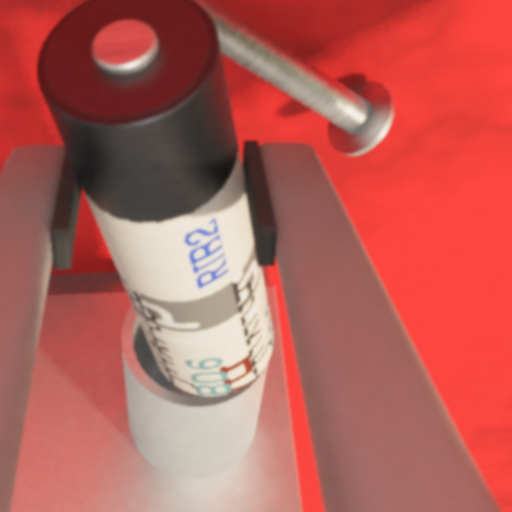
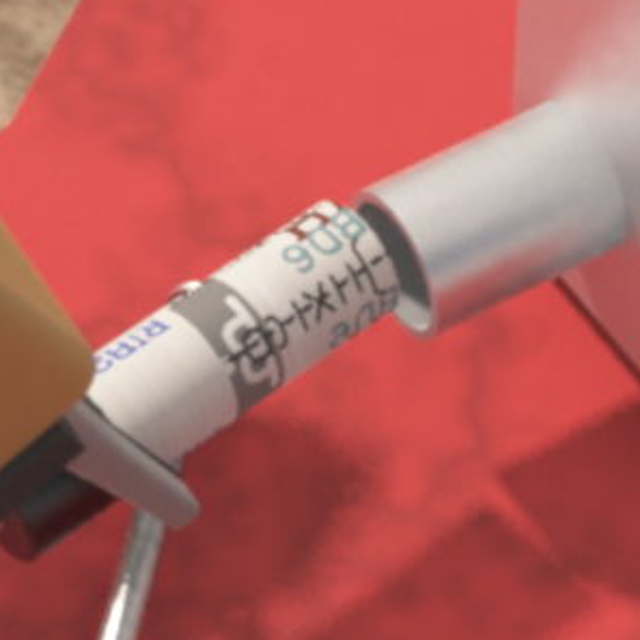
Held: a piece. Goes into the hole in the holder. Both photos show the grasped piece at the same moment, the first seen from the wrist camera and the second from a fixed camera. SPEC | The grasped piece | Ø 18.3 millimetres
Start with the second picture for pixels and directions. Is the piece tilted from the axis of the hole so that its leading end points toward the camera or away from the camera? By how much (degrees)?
Away, 6°
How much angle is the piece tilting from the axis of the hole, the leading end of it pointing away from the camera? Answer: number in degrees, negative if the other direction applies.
6
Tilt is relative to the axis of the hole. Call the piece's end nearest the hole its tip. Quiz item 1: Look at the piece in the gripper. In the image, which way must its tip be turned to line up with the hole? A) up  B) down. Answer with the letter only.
B
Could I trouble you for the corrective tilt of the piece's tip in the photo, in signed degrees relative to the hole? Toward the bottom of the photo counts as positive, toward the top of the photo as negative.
+8°
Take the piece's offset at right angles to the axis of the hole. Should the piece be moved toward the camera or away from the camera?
away from the camera
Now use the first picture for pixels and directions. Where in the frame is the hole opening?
(196, 336)
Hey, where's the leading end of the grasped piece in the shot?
(213, 340)
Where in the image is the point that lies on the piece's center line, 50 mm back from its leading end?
(153, 143)
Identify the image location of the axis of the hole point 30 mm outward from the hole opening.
(201, 233)
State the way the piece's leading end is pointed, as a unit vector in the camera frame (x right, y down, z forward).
[0.16, 0.55, 0.82]
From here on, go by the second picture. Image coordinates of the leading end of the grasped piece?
(358, 255)
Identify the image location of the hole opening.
(393, 266)
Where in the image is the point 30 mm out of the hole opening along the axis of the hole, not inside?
(211, 354)
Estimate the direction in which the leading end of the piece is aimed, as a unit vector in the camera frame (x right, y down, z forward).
[0.74, -0.48, 0.48]
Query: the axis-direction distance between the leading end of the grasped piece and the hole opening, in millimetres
4.4 mm
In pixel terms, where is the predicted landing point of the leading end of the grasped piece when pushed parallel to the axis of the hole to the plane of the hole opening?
(384, 242)
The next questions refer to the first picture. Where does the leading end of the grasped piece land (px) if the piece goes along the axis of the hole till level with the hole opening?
(212, 353)
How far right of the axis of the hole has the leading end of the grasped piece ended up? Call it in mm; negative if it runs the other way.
2.7
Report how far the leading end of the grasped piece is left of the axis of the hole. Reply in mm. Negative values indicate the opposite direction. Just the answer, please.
-2.7
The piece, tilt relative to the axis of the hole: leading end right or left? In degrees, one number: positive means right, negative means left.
10
